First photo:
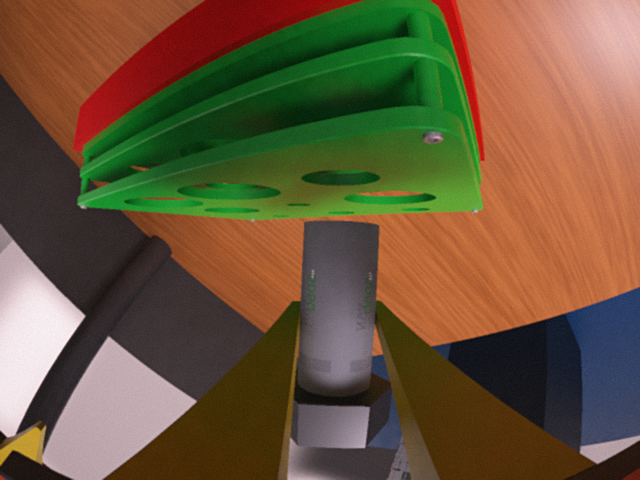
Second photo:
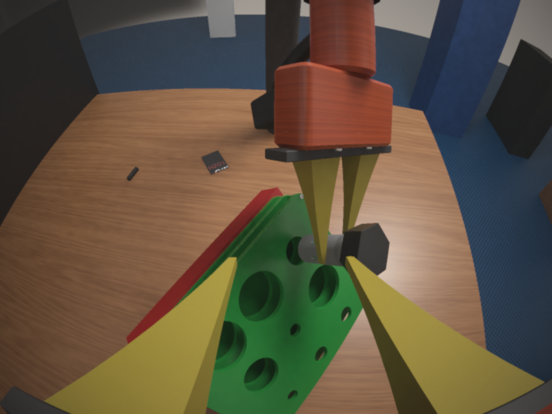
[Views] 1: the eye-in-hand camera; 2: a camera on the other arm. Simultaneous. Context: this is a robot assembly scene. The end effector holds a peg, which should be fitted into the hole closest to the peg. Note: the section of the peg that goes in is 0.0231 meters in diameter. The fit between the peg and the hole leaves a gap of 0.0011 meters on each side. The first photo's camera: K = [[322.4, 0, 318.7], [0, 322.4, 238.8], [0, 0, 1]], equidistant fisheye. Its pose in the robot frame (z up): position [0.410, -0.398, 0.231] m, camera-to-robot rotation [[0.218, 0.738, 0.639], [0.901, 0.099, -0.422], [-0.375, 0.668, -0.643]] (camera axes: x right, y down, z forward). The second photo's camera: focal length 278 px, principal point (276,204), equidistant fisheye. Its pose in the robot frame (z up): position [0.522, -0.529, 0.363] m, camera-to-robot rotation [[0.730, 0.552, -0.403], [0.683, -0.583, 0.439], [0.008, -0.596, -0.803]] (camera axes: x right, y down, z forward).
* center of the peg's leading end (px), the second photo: (309,248)
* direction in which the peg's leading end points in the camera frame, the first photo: [0.05, -1.00, 0.05]
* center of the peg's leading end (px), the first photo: (341,224)
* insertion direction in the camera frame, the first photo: [0.00, -1.00, 0.01]
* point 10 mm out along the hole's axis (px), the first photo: (340,209)
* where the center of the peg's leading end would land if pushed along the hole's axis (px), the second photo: (296,247)
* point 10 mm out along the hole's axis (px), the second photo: (305,251)

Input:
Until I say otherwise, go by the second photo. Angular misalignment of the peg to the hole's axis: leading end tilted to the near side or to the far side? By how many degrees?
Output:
far side, 3 deg

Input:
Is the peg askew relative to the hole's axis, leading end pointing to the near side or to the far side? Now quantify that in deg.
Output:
far side, 3 deg
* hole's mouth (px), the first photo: (340,178)
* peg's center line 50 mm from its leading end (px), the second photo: (357,251)

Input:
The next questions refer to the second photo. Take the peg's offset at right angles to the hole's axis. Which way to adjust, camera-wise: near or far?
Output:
Far.

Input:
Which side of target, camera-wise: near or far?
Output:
Near.
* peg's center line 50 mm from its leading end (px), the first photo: (333,381)
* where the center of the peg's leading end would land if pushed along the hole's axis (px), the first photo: (341,176)
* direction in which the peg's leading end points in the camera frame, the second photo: [-0.57, 0.08, 0.82]
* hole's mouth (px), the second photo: (297,250)

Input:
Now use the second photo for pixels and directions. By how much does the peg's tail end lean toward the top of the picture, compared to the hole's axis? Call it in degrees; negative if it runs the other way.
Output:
1

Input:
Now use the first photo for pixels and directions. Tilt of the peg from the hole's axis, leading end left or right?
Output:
right

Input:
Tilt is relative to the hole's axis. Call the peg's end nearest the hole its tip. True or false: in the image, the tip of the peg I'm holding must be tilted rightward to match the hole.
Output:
False
